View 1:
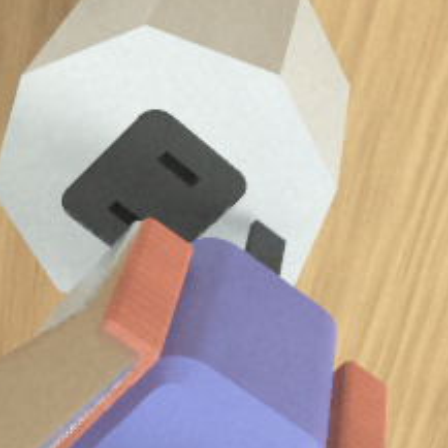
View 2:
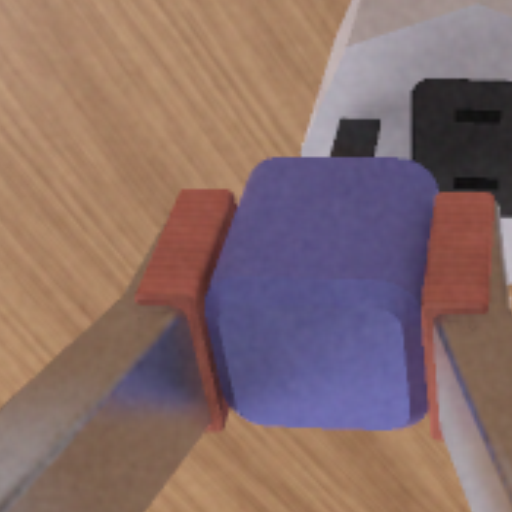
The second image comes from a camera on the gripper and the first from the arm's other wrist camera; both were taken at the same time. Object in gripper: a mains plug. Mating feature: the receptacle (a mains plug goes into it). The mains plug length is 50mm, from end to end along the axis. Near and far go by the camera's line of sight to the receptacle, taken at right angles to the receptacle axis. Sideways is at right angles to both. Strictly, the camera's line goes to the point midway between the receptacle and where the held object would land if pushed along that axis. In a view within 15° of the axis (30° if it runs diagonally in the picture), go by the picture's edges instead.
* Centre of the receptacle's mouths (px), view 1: (153, 194)
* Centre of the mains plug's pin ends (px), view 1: (244, 255)
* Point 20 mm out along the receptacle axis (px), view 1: (125, 261)
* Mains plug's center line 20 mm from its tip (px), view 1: (226, 328)
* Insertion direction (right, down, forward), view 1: [0.00, -0.46, 0.89]
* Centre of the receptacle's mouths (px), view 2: (477, 150)
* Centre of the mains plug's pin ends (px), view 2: (363, 155)
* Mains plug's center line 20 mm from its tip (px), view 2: (346, 229)
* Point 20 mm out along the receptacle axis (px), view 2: (471, 226)
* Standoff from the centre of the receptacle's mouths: 0.02 cm
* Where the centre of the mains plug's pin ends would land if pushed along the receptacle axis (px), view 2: (364, 154)
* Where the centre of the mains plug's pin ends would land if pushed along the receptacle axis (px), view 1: (244, 255)

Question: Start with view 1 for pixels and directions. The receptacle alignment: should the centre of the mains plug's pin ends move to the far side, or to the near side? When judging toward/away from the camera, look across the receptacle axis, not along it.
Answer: Near side

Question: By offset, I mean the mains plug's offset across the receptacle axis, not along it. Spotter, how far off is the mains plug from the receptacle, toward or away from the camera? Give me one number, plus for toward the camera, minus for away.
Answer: -6.1 mm

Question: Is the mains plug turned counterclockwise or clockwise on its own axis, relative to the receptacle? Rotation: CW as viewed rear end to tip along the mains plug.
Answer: Counterclockwise

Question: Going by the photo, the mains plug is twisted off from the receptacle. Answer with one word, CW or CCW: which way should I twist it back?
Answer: CW

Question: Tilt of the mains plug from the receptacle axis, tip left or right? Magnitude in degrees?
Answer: 0°

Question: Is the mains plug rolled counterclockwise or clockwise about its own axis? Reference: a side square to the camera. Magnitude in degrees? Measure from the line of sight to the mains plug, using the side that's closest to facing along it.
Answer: 27° clockwise

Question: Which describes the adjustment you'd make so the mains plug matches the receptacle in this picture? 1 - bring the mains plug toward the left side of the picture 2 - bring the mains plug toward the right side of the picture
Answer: 1

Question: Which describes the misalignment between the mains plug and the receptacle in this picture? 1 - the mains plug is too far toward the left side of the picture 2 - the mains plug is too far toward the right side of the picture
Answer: 2
